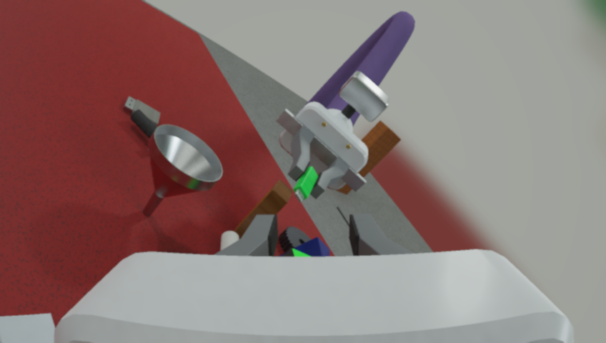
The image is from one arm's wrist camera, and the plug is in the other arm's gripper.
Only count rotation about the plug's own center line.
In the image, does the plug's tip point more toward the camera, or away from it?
Toward

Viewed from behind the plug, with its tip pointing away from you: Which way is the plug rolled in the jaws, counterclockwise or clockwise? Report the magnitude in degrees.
Counterclockwise, 18°
